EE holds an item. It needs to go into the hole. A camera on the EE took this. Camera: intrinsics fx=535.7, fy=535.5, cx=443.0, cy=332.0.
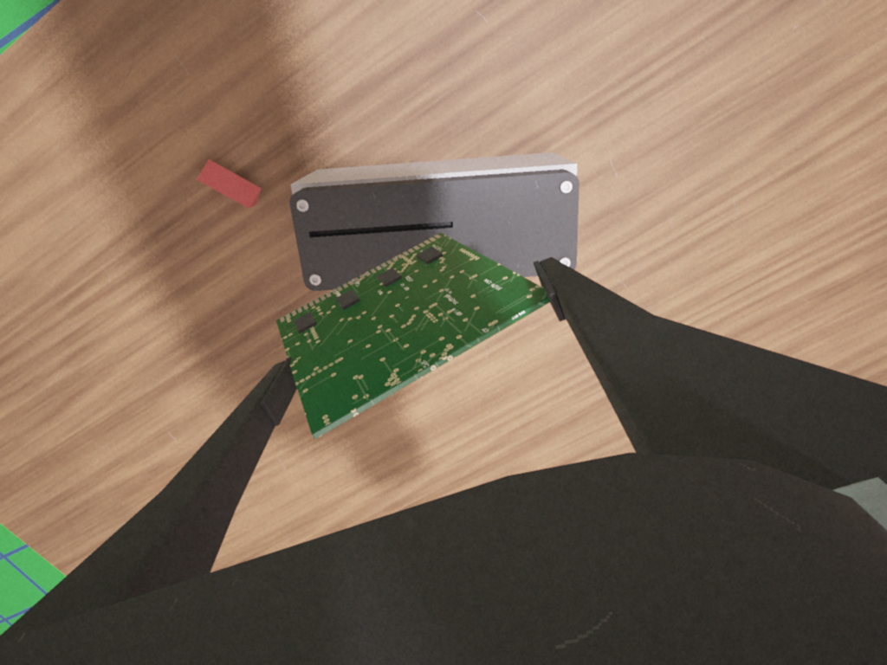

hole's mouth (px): [380, 229]
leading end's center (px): [361, 277]
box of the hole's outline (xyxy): [308, 221, 453, 237]
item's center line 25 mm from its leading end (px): [383, 300]
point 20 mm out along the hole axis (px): [375, 241]
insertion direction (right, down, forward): [0.00, -0.40, 0.92]
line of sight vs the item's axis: 20.9°
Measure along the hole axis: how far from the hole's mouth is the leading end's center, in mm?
Unclear when looking along the axis: probably 39 to 63 mm. A look from the side would help.
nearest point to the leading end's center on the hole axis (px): [360, 271]
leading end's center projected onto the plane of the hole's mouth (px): [381, 234]
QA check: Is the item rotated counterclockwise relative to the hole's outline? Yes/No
Yes
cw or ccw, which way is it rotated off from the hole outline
ccw
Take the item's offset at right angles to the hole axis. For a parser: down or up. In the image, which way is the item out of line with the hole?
down
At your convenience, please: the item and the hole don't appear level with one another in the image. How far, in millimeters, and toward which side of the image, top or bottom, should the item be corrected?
Toward the top, 2.0 mm
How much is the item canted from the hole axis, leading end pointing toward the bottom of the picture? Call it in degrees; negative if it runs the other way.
+0.8
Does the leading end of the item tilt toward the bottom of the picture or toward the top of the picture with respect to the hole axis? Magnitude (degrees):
0.8° down
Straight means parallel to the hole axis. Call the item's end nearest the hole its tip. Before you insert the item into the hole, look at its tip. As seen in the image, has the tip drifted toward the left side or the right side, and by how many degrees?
The left side, 22.0 degrees
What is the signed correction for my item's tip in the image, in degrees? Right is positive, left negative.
22.0°
